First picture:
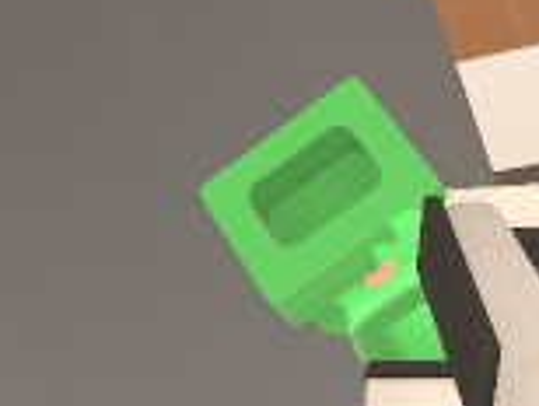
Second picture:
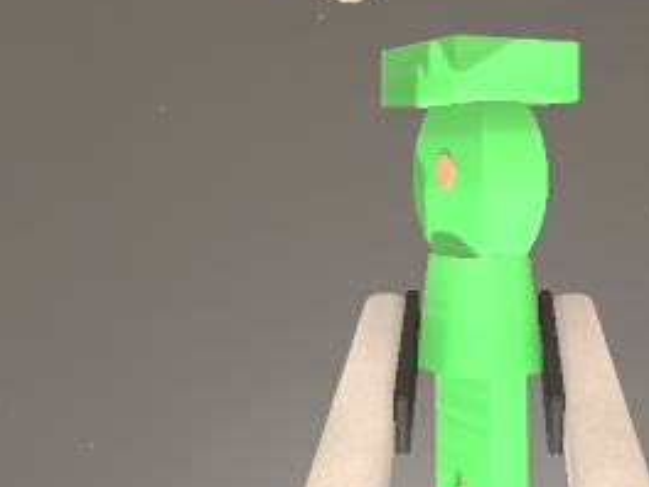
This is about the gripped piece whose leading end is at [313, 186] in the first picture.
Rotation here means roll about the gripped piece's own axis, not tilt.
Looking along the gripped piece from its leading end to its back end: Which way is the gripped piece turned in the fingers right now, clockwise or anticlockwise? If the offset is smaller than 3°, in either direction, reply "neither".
Anticlockwise
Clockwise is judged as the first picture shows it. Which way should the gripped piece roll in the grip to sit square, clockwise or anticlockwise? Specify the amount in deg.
30° clockwise
